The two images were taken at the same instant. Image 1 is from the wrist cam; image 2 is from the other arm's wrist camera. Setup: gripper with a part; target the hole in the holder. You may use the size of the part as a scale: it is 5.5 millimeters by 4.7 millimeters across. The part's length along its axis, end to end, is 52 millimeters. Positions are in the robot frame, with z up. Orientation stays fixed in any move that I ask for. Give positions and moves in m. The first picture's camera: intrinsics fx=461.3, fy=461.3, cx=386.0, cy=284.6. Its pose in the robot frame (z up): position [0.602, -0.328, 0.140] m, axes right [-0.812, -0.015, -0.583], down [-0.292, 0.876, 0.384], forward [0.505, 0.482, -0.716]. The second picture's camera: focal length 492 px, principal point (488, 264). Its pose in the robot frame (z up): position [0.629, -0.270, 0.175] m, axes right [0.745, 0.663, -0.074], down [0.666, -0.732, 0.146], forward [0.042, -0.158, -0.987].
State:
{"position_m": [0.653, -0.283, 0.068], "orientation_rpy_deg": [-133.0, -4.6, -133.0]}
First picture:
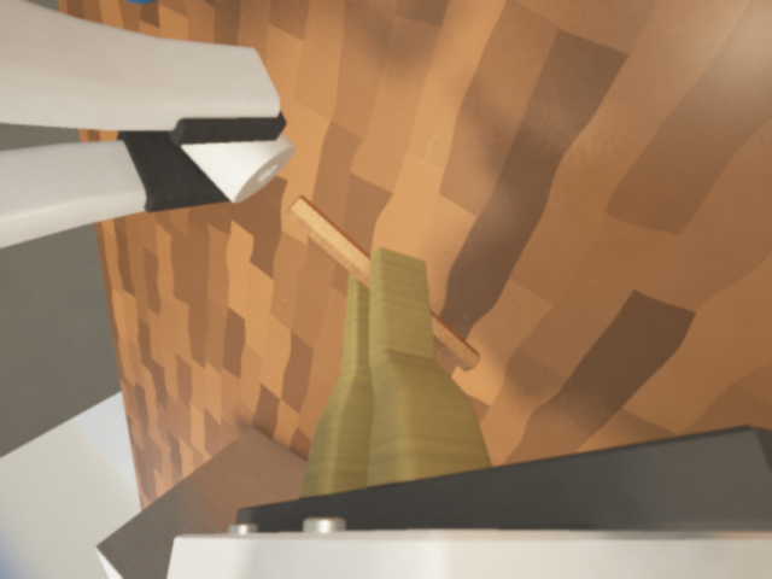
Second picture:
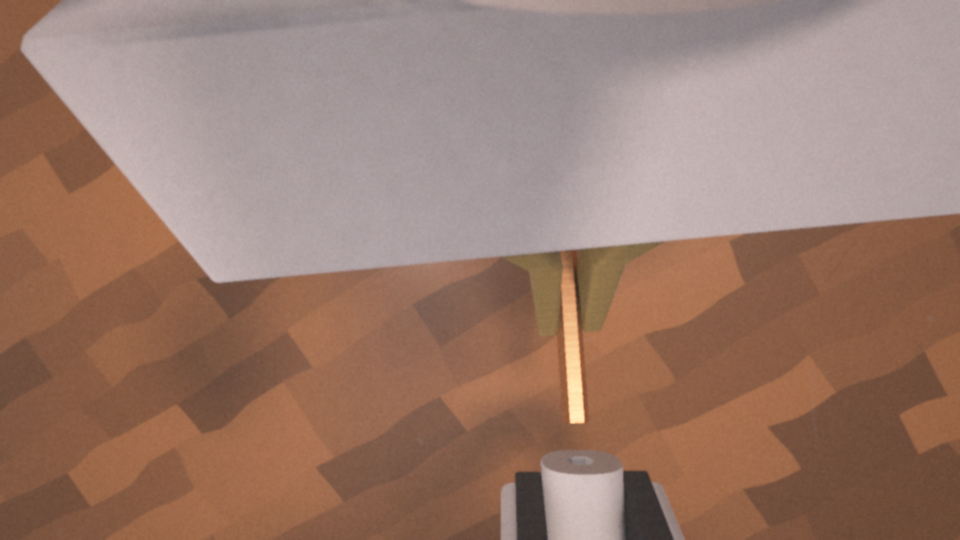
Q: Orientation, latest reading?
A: [-133.0, -4.6, -133.0]

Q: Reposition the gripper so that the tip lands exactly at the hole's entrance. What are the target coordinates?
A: [0.659, -0.288, 0.069]

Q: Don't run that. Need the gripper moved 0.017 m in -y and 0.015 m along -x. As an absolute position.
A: [0.638, -0.300, 0.068]
